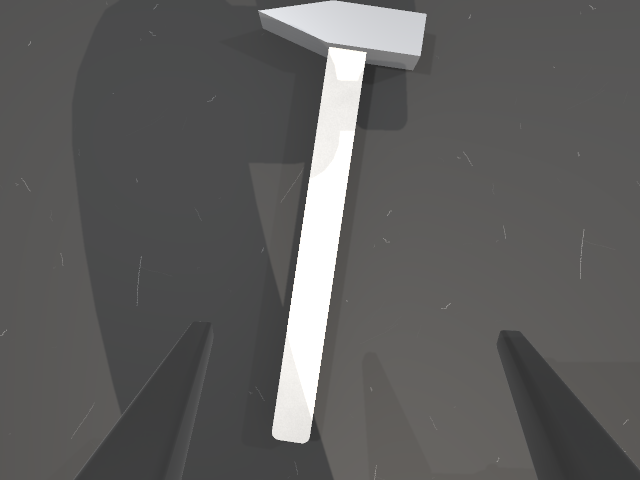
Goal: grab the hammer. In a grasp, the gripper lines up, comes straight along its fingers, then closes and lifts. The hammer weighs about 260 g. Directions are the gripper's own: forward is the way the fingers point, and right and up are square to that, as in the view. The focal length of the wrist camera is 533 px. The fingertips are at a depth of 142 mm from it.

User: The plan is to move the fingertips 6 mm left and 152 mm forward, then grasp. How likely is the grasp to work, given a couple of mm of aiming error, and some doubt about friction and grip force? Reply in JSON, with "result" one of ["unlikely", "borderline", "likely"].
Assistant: {"result": "borderline"}
